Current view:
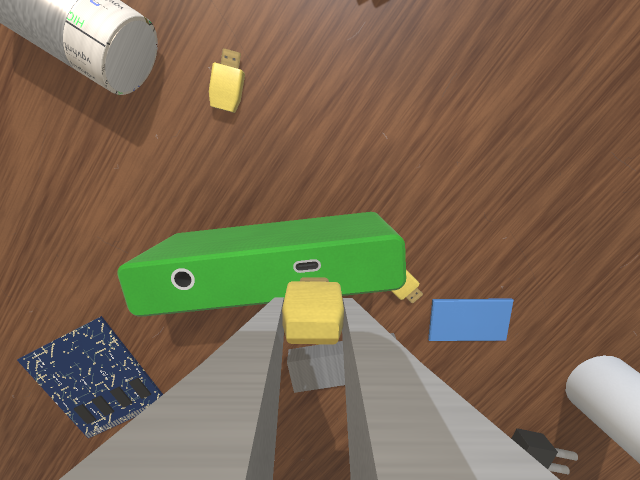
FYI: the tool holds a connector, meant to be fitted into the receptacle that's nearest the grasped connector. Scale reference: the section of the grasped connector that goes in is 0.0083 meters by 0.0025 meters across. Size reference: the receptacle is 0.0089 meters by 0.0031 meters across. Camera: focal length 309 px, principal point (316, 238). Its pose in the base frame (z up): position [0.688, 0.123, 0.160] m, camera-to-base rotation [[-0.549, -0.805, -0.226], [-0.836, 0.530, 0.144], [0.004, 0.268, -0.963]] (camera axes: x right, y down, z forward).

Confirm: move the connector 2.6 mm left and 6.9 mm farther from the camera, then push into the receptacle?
No. Twist the connector 7 degrees counterclockwise, as seen from its tail end. Then make that move, and slide it straight in.
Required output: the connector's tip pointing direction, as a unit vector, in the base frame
[0.02, -0.03, -1.00]
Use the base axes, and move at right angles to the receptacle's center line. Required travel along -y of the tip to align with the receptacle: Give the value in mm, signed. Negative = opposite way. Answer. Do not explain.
-6.1
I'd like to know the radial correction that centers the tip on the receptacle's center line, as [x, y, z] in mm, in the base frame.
[-4.1, 6.1, 0.0]
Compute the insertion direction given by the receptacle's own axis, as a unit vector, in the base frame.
[0.00, 0.00, -1.00]
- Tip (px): (314, 281)
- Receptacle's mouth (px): (307, 266)
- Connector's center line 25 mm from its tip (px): (312, 332)
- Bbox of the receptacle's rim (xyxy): [295, 261, 318, 270]
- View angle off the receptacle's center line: 21 degrees
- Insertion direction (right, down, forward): [0.00, -0.27, 0.96]
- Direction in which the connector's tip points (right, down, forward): [0.01, -0.30, 0.96]
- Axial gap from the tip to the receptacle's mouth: 30.1 mm
